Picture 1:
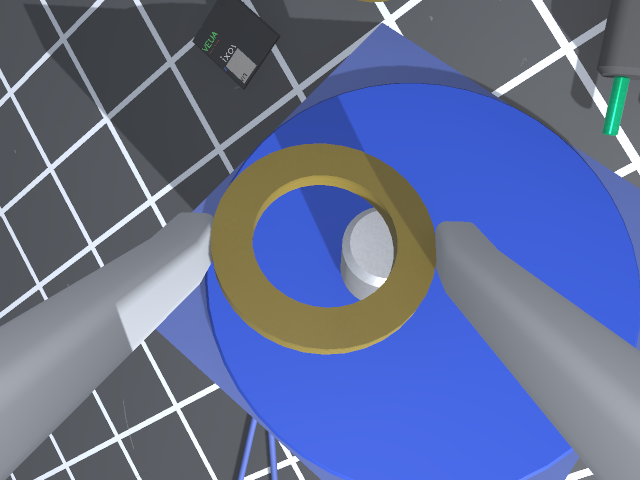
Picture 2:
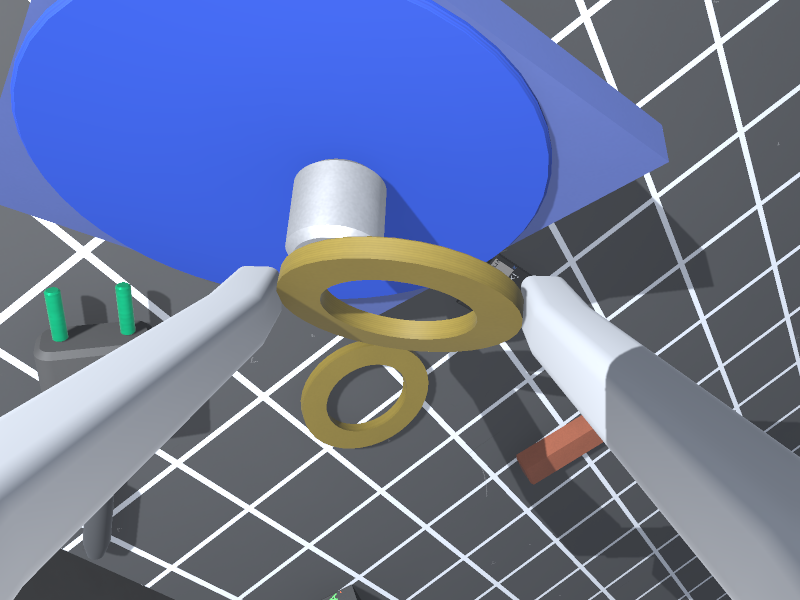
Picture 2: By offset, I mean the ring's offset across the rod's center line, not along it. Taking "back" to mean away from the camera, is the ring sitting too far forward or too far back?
too far forward

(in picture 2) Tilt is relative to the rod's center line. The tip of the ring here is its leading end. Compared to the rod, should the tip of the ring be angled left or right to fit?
Left.

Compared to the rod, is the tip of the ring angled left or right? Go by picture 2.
Right.

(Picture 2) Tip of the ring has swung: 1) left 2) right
2

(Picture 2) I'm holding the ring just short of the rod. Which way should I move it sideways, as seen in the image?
Left.

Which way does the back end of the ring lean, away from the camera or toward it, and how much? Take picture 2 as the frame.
Away from the camera, 5 degrees.
